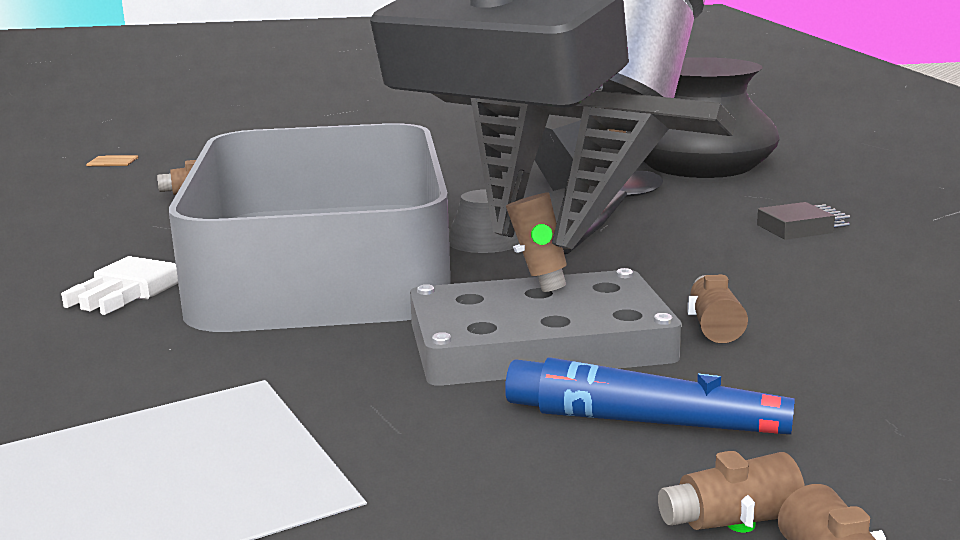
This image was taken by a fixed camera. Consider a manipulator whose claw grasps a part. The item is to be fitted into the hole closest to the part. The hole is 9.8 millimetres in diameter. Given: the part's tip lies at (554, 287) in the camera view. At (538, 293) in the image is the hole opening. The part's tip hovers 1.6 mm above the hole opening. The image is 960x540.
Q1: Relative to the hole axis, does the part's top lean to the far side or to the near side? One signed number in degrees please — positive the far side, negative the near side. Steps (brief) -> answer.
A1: If it were straight, the part would be seen about 68° from end-on
It's seen about 80° from end-on
Its top leans 80 - 68 = 12° to the far side, so its tip points to the near side
Answer: 12

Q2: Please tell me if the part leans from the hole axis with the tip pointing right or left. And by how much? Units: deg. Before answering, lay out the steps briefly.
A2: Tip at (554, 287)
30 mm back along its center line: (529, 206)
If it were straight, that would be at (554, 205)
The difference has a component of 25.2 px left
At about 2.92 px/mm, that's 25.2 / 2.92 = 8.6 mm
Its top leans asin(8.6 / 30) = 17° that way, so its tip points right
Answer: Right, 17 deg

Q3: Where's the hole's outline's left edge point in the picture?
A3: (524, 293)

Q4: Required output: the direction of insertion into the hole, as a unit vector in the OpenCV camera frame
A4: [0.02, 0.94, 0.35]

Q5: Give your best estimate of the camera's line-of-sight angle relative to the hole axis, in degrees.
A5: 68 deg

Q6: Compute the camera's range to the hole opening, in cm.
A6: 36.5 cm

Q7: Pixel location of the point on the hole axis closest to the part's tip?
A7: (538, 289)

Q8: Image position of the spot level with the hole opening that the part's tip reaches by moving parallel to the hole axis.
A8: (554, 292)

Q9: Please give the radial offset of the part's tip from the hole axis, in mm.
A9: 5.6 mm
